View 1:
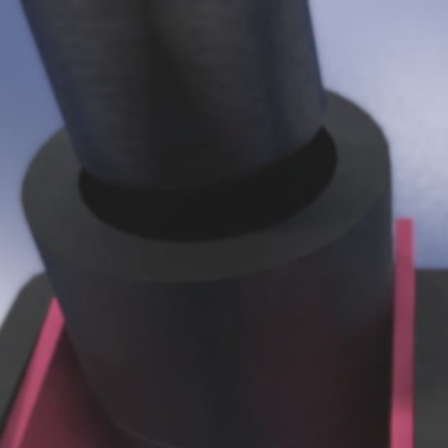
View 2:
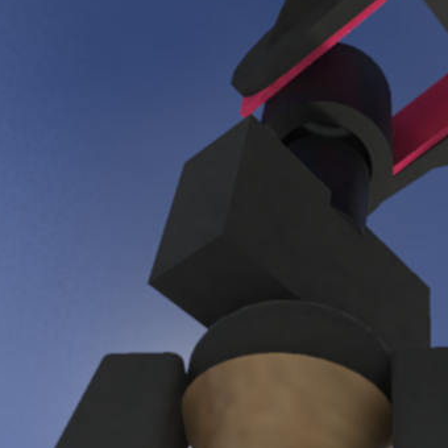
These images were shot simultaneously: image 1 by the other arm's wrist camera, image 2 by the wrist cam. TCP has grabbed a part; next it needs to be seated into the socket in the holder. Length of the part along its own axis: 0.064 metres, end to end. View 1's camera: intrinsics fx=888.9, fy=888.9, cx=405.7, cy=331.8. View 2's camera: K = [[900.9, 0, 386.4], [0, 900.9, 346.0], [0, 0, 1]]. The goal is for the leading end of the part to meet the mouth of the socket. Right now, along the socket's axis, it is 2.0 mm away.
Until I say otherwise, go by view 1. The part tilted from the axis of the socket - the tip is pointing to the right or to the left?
Right
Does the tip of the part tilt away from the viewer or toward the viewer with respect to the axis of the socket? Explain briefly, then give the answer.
If it were straight, the part would be seen about 59° from end-on
It's seen about 68° from end-on
Its back end leans 68 - 59 = 9° away from the viewer, so its tip points toward the viewer
Answer: Toward
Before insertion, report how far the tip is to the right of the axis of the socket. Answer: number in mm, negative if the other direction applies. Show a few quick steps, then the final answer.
Tip at [204, 133], socket at [209, 162]
Gap along the axis ≈ 2.0 mm
Pushed straight in, it lands at [210, 162]
Its miss has a component of 0.5 px to the right
Scale that way ≈ 17.72 px/mm
Offset = 0.5 / 17.72 = 0.0 mm
Answer: 0.0
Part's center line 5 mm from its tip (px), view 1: [181, 44]
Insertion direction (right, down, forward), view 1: [0.01, 0.71, 0.70]
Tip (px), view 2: [322, 174]
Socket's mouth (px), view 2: [322, 168]
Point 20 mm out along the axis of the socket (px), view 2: [315, 239]
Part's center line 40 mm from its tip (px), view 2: [294, 383]
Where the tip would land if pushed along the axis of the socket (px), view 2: [322, 168]
